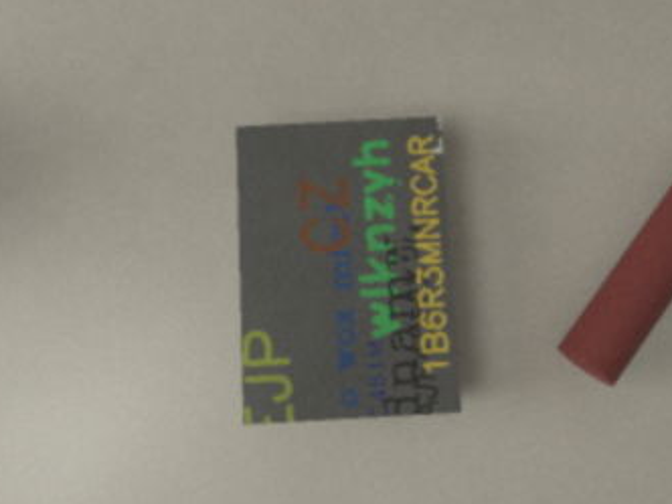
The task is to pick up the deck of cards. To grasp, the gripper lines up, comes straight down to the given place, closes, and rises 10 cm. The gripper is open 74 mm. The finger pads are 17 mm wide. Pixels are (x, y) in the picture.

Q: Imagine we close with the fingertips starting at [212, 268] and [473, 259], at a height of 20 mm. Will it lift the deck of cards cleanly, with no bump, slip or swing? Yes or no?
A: No
